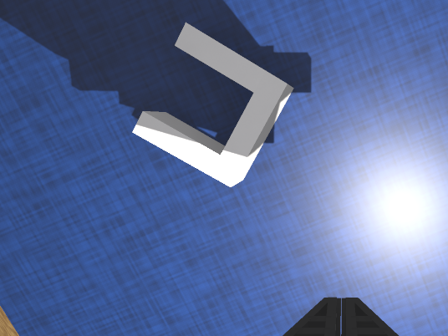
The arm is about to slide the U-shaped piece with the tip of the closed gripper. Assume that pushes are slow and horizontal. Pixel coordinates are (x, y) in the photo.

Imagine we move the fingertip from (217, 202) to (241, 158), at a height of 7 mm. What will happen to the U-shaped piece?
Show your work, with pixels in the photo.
In the photo, it goes mostly up.
The center of mass is at (226, 114).
The push's line passes right of the center of mass.
Pushing up, right of the center of mass, turns it counterclockwise.
Answer: It slides, and turns counterclockwise by about 15° (seen from above).
